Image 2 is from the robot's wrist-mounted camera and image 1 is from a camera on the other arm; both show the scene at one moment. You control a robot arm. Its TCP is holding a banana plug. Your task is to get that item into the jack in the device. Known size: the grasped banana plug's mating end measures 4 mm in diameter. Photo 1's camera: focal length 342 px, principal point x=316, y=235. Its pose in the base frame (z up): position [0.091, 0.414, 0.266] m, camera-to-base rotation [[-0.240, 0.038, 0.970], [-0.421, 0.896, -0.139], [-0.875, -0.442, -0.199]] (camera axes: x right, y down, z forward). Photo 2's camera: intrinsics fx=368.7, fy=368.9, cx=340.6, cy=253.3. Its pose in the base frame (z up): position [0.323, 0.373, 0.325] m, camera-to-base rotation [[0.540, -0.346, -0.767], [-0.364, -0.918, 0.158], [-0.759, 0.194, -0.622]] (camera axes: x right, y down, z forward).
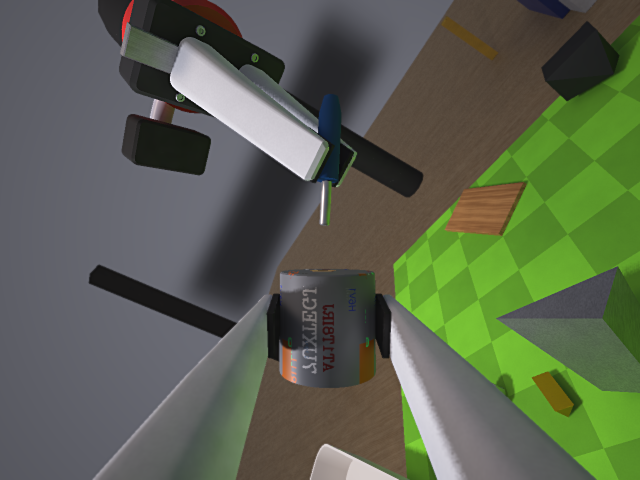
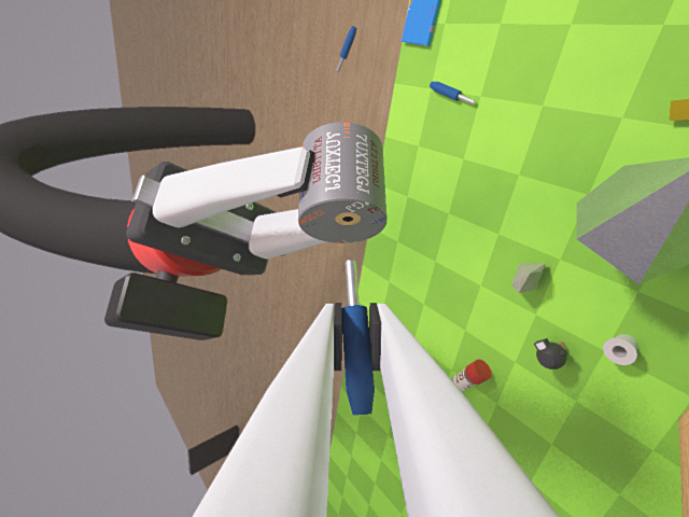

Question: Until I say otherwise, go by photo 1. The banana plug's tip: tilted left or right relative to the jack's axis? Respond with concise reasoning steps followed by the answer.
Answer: Tip at x=324, y=225
50 mm back along its center line: x=330, y=102
If it were straight, that would be at x=324, y=100
The difference has a component of 6.5 px right
At about 2.5 px/mm, that's 6.5 / 2.5 = 2.6 mm
Its tail end leans asin(2.6 / 50) = 3° that way, so its tip points left
=> Left
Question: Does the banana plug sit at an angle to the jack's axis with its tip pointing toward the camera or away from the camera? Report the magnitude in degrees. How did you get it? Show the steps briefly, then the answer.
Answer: If it were straight, the banana plug would be seen about 94° from end-on
It's seen about 96° from end-on
Its tail end leans 96 - 94 = 2° away from the camera, so its tip points toward the camera
=> Toward, 2 degrees
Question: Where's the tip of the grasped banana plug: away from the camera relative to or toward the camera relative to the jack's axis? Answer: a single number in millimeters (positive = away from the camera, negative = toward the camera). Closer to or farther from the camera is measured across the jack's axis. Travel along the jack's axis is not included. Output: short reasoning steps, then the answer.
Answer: Photo 1: tip at x=324, y=225, jack at x=322, y=270
Photo 2: tip at x=350, y=261, jack at x=347, y=219
Let g be the gap along the axis, d the offset away from photo 1's camera, and s the offset to the right in photo 1
s ≈ 0.6 mm
In photo 1 it looks 17.7 mm out along the axis: 1.0 g + 0.06 d = 17.7
In photo 2 it looks 0.8 mm across the axis (right is positive): 0.75 d + 0.66 s = 0.8
Solving: g = 17.7 mm, d = 0.5 mm
=> 0.5
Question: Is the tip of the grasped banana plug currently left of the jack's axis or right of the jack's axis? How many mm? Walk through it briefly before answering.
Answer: Tip at x=324, y=225, jack at x=322, y=270
Gap along the axis ≈ 17.7 mm
Pushed straight in, it lands at x=324, y=270
Its miss has a component of 1.6 px right
Scale that way ≈ 2.57 px/mm
Offset = 1.6 / 2.57 = 0.6 mm
=> Right, 0.6 mm
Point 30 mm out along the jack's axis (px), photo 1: x=322, y=194
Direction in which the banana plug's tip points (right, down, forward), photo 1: [-0.05, 1.00, -0.07]
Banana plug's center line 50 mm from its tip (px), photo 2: x=361, y=407
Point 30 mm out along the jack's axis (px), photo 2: x=348, y=292
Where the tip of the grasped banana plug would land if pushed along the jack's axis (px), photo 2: x=349, y=219
